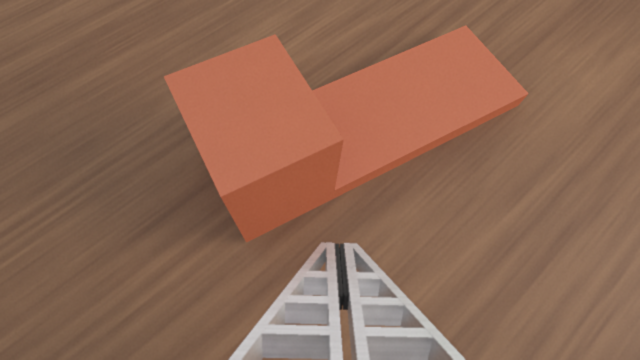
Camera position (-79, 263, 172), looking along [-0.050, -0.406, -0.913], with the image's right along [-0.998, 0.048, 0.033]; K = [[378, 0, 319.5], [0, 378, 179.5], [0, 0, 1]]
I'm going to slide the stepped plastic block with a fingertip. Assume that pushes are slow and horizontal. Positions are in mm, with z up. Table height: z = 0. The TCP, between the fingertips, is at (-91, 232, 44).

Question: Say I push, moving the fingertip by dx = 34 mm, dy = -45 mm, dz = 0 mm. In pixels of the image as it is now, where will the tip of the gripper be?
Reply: (241, 138)

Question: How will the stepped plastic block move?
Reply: It slides, and turns clockwise by about 20° (seen from above).

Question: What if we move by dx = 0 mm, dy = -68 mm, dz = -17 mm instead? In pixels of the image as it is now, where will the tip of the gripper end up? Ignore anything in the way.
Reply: (325, 112)

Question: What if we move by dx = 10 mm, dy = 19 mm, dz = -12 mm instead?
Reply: (310, 314)

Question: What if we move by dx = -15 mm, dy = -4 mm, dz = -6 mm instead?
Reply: (378, 241)

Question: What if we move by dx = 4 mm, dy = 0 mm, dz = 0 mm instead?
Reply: (325, 250)

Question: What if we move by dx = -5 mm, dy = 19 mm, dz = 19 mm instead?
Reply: (368, 299)

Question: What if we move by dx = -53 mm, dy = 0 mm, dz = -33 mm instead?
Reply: (455, 263)

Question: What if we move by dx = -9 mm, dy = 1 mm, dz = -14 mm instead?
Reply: (359, 259)

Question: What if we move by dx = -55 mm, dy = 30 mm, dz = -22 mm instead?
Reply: (487, 338)
